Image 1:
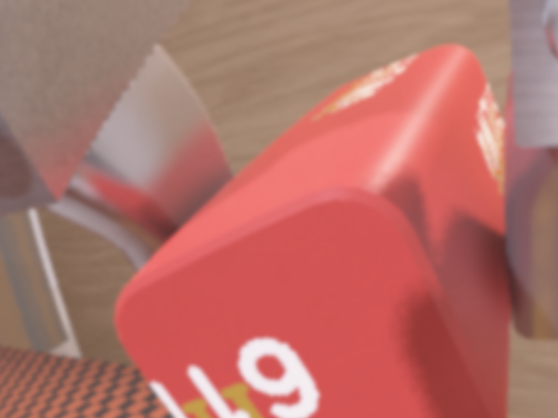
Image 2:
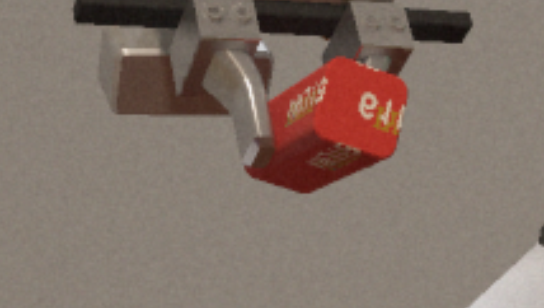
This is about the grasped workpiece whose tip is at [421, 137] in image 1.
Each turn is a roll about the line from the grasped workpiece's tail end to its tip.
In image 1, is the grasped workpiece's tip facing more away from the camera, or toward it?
away
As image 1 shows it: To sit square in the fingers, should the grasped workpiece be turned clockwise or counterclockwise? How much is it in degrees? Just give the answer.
18 deg clockwise
